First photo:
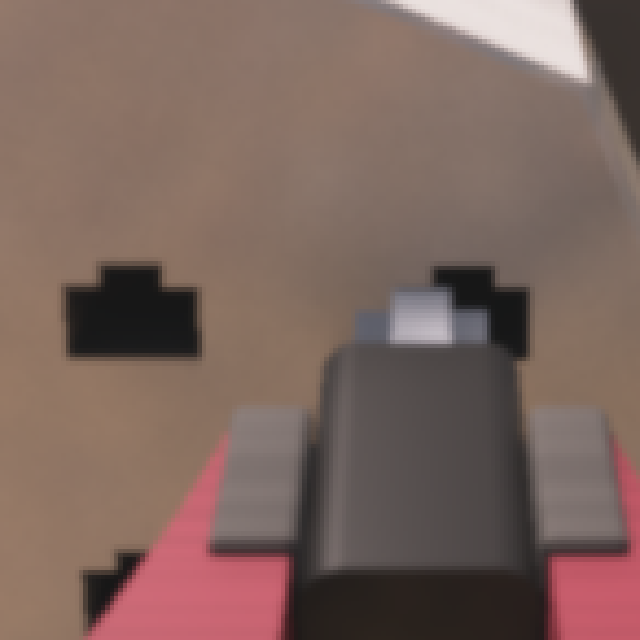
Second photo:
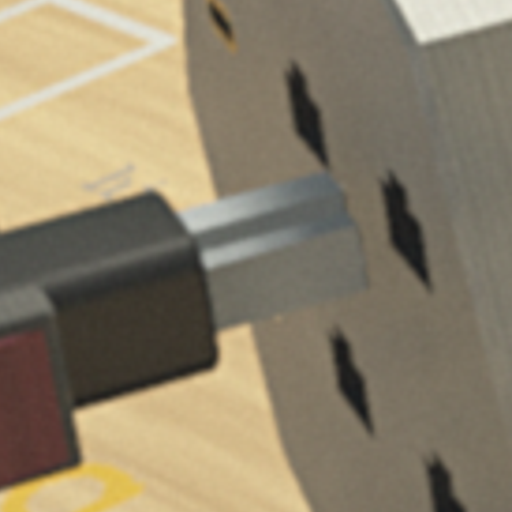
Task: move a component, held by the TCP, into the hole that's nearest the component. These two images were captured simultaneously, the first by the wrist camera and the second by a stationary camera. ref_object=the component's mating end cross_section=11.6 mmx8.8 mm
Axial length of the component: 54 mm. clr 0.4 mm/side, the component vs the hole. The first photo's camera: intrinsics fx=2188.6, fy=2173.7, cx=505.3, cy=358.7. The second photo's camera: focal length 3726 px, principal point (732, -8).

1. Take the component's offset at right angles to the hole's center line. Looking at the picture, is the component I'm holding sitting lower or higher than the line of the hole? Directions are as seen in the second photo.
higher
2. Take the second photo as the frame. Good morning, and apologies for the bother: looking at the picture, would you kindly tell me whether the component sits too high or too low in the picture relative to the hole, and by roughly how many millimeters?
Too high, by 1.7 mm
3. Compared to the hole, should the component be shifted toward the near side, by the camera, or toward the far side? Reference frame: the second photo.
Toward the near side, 3.5 mm.
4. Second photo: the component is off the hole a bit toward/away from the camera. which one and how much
away, 3.5 mm
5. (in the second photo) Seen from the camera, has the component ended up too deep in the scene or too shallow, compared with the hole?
Too deep
